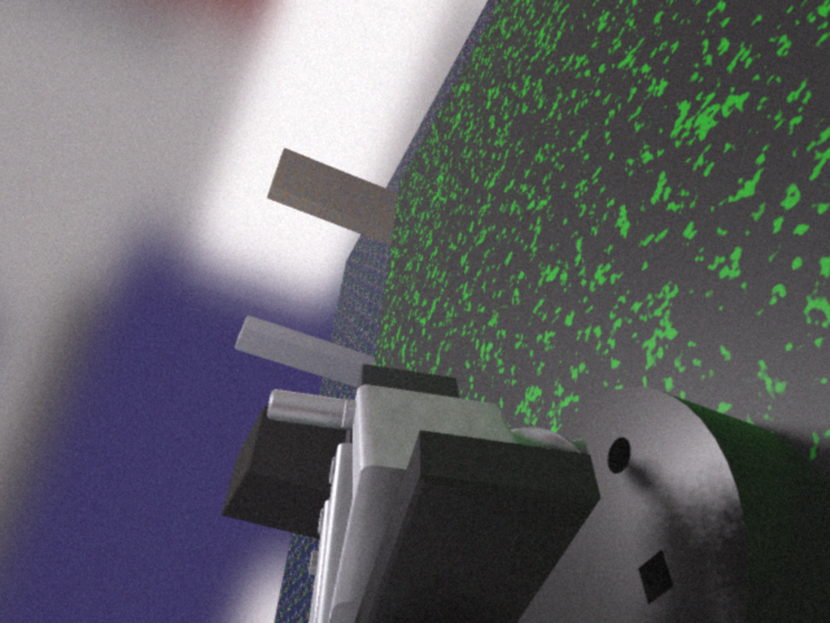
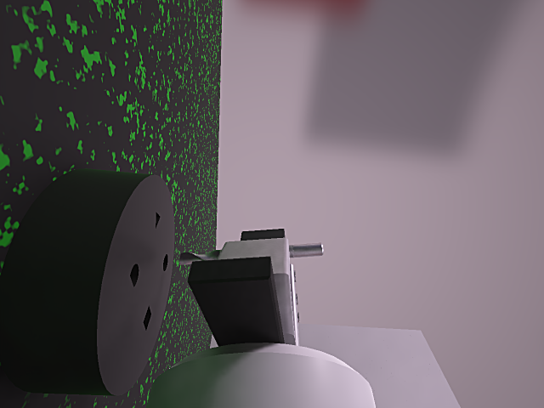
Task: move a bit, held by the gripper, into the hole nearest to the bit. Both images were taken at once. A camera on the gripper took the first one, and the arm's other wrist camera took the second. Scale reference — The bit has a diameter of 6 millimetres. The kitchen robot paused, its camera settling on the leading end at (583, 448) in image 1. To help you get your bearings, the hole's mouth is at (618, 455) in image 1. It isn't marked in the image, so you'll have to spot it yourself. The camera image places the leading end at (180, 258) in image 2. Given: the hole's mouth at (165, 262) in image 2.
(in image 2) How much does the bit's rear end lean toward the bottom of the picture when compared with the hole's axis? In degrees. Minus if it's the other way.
-7
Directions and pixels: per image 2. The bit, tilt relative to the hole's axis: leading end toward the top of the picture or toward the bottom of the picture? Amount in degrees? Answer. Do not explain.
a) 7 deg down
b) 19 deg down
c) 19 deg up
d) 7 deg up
a
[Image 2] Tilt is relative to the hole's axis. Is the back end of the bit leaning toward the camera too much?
Yes
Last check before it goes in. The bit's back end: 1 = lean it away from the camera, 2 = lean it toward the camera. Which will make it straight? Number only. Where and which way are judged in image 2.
1
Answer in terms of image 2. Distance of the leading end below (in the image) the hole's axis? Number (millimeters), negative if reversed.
-2.3
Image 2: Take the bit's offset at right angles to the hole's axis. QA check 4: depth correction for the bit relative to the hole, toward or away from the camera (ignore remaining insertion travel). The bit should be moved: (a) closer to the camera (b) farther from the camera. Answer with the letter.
b
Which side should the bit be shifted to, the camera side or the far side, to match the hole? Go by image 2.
The far side, 1.2 mm.
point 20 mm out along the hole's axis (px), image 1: (537, 429)
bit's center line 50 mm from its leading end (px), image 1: (350, 415)
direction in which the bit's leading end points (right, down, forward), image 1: [0.98, 0.16, 0.14]
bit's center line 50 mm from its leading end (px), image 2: (287, 251)
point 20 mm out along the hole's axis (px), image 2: (208, 265)
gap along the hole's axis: 7.0 mm
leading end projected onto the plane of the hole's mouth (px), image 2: (165, 257)
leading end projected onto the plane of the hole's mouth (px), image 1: (611, 457)
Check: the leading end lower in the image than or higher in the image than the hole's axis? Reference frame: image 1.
lower
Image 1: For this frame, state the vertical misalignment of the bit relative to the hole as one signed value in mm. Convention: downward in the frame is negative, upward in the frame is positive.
-0.9 mm
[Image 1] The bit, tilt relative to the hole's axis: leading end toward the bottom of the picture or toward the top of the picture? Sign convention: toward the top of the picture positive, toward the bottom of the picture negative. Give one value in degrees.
9
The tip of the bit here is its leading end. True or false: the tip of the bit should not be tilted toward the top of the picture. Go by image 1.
True
